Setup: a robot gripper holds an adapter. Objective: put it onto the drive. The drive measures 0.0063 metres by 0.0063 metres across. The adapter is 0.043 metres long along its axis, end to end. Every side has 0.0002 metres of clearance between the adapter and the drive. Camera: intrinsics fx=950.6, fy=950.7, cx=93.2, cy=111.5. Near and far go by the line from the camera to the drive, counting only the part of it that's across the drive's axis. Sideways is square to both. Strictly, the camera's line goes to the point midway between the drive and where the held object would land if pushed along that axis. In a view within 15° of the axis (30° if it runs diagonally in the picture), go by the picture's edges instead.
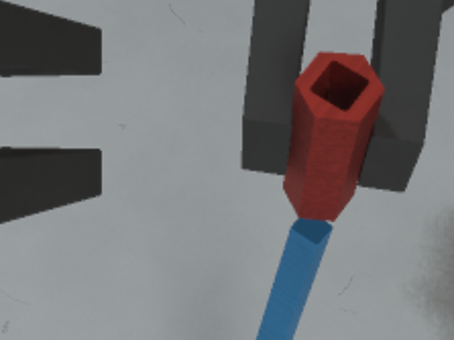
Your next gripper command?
Swing the adapter's rear end 2° to the right and 20° away from the viewer, pivoting on its leading end. Shift the adapter 1.0 mm to the right and 0.9 mm toward the viewer. Then guide it straight on.
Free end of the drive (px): (311, 227)
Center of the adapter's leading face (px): (318, 192)
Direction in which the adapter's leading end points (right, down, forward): [0.13, 0.46, 0.88]
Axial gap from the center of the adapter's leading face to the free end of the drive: 9.3 mm
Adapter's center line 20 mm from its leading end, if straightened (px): (341, 119)
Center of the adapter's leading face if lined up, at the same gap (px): (322, 197)
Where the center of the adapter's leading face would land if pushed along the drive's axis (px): (308, 222)
